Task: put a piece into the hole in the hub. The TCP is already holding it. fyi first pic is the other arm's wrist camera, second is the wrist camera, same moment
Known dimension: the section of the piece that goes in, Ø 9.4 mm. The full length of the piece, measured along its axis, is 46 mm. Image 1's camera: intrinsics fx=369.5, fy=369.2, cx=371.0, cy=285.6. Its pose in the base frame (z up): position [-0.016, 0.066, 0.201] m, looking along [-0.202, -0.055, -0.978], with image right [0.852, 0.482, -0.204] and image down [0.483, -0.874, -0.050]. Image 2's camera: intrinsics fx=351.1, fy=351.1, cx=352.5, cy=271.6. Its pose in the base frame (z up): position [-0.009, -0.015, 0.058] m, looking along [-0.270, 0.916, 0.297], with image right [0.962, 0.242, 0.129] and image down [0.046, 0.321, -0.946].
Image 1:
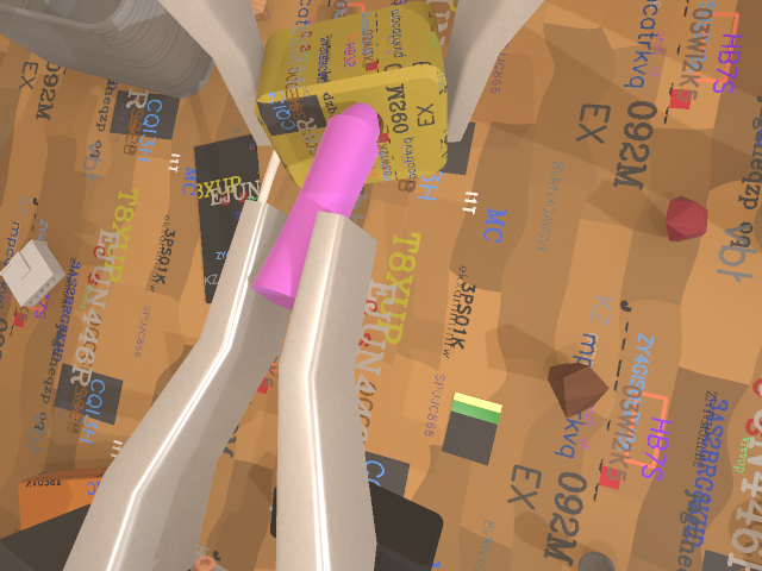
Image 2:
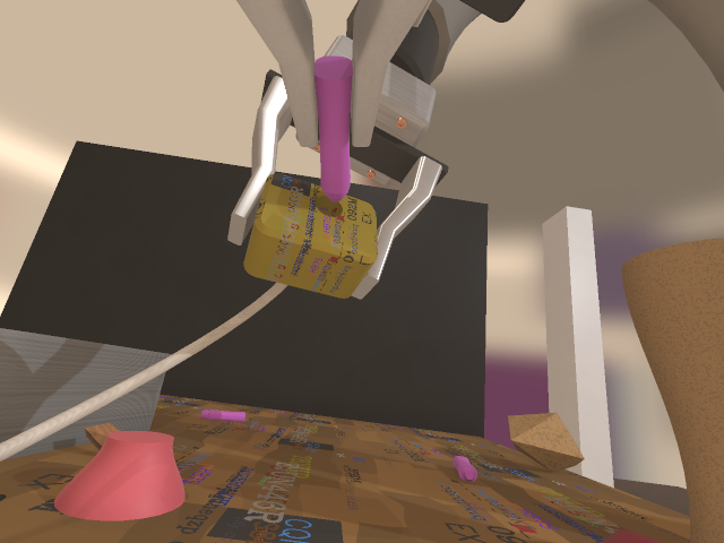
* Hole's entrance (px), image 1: x=361, y=126
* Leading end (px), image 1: x=364, y=113
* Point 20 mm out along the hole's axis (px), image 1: x=361, y=193
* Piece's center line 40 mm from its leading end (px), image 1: x=295, y=274
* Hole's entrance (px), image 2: x=329, y=206
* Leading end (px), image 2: x=335, y=196
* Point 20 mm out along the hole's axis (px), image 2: x=349, y=162
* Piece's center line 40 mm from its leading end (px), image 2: x=333, y=88
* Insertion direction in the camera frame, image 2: [-0.38, 0.58, 0.72]
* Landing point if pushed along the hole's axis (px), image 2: x=334, y=199
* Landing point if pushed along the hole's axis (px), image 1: x=364, y=108
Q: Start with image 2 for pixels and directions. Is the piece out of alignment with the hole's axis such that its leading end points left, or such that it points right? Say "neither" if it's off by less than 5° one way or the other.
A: Right
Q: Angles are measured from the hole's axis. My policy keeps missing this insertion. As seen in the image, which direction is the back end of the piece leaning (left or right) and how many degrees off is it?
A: Left, 19 degrees
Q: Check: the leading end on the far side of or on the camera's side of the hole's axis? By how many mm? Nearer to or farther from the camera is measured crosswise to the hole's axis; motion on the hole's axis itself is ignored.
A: Far side, 5 mm
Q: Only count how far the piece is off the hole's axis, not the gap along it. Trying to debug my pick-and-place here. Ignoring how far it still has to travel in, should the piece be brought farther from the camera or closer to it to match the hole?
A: Closer
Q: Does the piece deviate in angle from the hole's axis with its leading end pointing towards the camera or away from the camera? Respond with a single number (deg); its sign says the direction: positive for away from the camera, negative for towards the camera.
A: 9
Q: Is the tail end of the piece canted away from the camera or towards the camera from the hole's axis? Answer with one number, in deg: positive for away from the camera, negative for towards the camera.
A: -9
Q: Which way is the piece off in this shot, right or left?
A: It's off to the right.
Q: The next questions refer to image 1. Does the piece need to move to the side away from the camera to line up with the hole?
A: Yes
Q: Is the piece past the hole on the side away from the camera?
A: No
